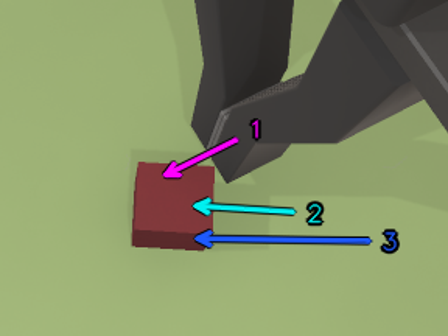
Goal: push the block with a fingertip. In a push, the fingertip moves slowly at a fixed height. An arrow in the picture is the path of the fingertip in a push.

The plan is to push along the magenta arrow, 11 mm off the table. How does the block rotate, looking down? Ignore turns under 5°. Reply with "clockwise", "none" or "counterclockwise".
counterclockwise
